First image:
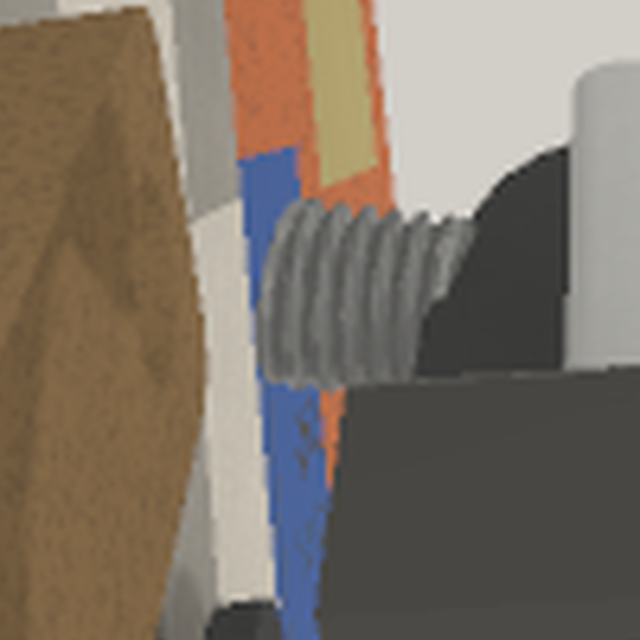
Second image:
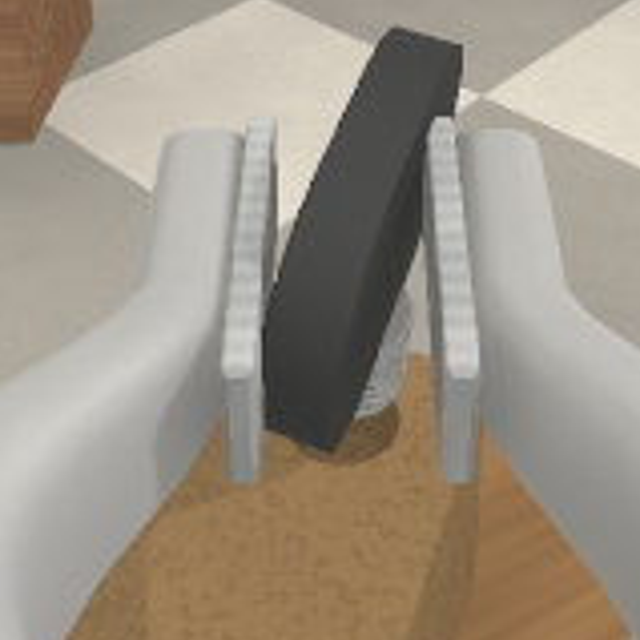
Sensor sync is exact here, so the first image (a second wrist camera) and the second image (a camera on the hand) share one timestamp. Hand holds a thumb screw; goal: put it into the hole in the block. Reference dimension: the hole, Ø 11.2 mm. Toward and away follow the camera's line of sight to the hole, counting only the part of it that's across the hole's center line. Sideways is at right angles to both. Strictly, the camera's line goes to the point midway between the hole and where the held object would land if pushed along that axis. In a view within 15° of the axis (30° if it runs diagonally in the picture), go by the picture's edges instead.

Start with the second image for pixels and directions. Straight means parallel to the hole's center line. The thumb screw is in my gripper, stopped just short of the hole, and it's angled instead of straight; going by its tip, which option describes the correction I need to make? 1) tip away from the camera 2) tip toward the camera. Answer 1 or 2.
2
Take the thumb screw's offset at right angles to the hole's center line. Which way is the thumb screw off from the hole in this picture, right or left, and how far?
Right, 1.0 mm
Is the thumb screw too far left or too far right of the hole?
right
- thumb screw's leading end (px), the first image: (283, 289)
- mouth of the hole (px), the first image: (154, 278)
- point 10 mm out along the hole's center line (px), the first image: (330, 249)
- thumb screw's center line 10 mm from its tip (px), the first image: (455, 311)
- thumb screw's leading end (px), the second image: (351, 370)
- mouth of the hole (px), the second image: (341, 418)
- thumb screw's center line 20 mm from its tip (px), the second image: (366, 240)
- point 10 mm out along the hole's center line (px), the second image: (341, 336)
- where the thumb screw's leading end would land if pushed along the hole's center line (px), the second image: (351, 429)
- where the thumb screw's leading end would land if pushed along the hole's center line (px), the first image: (156, 309)
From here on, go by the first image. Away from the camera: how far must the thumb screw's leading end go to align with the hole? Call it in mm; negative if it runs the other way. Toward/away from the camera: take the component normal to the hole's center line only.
0.2
